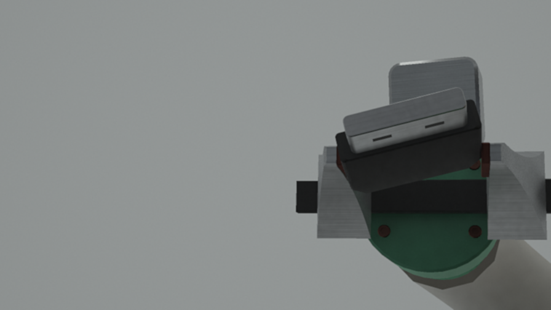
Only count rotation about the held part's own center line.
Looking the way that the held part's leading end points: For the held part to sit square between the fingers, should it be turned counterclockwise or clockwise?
counterclockwise

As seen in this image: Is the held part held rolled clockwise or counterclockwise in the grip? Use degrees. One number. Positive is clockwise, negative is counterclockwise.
-14.6

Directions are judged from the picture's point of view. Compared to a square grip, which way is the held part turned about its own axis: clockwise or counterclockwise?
counterclockwise
